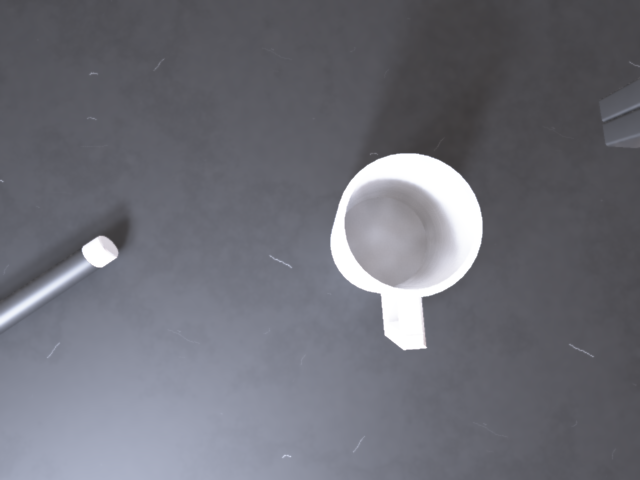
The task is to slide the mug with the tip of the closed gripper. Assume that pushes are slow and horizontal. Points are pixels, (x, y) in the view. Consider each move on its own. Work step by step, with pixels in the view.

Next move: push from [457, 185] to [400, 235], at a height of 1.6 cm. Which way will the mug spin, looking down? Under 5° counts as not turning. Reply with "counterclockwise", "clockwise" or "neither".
Center of mass: [391, 245]
The line of the push goes through the center of mass.
That leaves almost no lever to turn it.
Answer: neither

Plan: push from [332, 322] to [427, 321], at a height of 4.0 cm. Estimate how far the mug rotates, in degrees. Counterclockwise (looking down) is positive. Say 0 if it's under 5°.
Center of mass: [391, 245]
Looking along the push, its line passes 4.8 cm right of the center of mass.
Pushing on the right turns it counterclockwise.
Answer: 40

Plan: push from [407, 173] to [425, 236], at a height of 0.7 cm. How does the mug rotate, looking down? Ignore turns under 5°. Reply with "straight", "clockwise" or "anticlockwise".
Center of mass: [391, 245]
Looking along the push, its line passes 3.3 cm left of the center of mass.
Pushing on the left turns it clockwise.
Answer: clockwise

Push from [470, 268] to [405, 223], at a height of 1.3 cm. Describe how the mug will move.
Center of mass: [391, 245]
Looking along the push, its line passes 2.4 cm right of the center of mass.
Pushing on the right turns it counterclockwise.
Answer: It slides, and turns counterclockwise by about 30° (seen from above).

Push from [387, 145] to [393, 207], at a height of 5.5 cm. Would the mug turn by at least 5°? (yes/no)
Center of mass: [391, 245]
The line of the push goes through the center of mass.
That leaves almost no lever to turn it.
Answer: no
